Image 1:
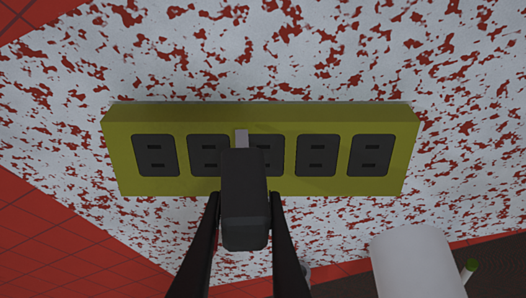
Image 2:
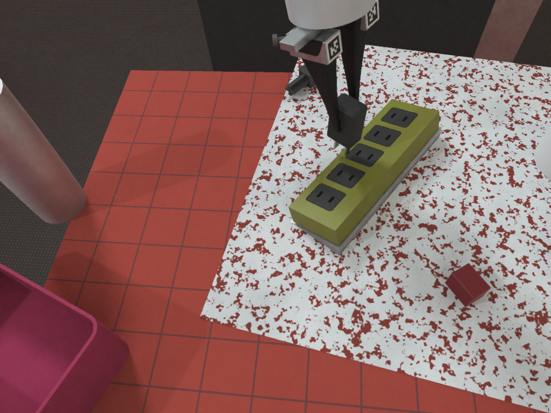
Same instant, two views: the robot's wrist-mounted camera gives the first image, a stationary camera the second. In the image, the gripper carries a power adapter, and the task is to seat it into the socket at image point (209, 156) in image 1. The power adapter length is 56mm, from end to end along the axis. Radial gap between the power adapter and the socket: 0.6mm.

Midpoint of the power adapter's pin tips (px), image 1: (241, 138)
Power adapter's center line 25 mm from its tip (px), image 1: (243, 177)
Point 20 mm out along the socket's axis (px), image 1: (205, 179)
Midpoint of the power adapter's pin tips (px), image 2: (341, 150)
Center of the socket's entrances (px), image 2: (345, 175)
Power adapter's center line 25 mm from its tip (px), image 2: (344, 130)
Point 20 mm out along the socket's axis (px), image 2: (342, 159)
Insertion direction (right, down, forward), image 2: [0.25, 0.64, 0.73]
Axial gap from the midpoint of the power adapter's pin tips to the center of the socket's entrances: 8.1 mm
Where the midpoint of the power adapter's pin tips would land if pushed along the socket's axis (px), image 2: (342, 156)
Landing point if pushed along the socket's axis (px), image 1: (242, 130)
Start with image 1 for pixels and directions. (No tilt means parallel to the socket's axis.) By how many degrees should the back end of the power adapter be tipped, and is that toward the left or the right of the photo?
7°, toward the left.
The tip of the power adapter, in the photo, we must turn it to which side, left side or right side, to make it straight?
right
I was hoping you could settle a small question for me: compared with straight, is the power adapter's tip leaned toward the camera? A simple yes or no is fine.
Yes
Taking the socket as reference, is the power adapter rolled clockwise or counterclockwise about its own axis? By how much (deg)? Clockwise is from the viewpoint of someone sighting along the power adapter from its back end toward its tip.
Clockwise, 2°
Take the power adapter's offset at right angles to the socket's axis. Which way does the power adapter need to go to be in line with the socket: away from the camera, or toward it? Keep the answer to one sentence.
It needs to go away from the camera.
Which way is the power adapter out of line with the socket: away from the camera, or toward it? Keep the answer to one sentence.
It is out of line toward the camera.
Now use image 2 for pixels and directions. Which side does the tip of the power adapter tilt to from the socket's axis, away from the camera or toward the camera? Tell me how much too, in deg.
Away, 7°
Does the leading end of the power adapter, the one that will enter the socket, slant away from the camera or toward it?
away
